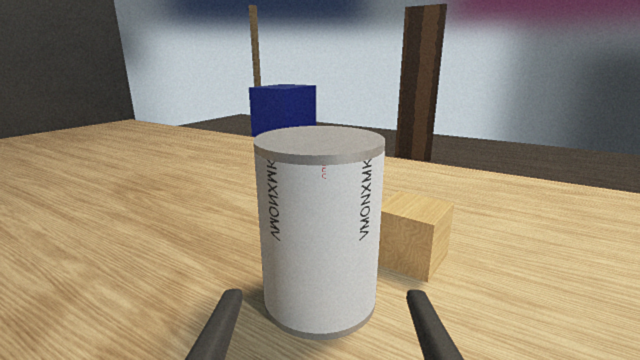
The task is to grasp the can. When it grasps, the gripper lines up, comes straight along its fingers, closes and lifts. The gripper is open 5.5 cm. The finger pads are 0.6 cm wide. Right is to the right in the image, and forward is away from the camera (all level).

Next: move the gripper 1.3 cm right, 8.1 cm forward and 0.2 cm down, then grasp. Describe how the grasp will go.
A finger hits the can on the way in.
